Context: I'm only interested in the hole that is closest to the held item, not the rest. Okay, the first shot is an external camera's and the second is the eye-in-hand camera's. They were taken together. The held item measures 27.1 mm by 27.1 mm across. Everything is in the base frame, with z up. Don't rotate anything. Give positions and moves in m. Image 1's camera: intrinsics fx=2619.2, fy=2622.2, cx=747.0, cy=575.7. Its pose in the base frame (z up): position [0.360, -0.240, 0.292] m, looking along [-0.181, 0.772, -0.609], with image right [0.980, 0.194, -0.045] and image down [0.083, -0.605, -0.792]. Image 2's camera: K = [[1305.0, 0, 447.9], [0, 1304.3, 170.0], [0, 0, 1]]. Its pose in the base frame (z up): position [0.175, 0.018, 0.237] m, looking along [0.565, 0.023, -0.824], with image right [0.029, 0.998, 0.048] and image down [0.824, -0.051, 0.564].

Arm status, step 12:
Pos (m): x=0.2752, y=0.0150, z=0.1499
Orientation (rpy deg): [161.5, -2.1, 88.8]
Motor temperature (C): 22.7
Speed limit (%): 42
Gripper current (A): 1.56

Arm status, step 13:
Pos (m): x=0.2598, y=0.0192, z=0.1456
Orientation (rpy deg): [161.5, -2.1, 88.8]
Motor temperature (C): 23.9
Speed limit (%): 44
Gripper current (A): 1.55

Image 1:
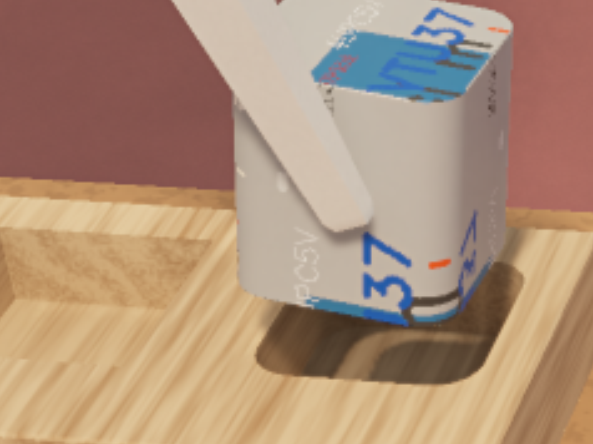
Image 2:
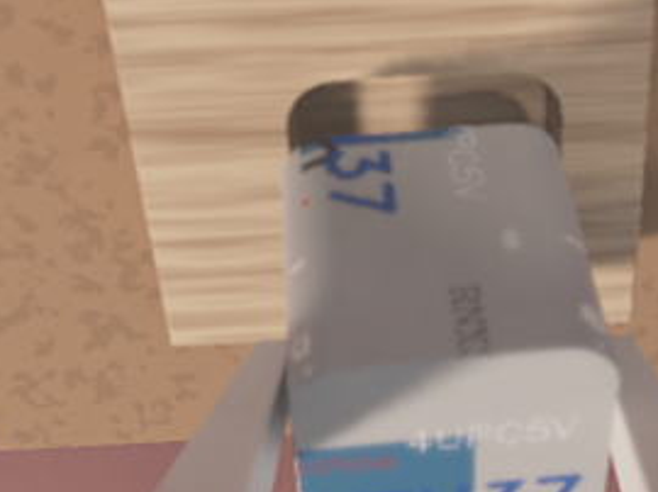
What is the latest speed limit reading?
44%
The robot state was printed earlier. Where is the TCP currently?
x=0.2598, y=0.0192, z=0.1456
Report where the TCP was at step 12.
x=0.2752, y=0.0150, z=0.1499
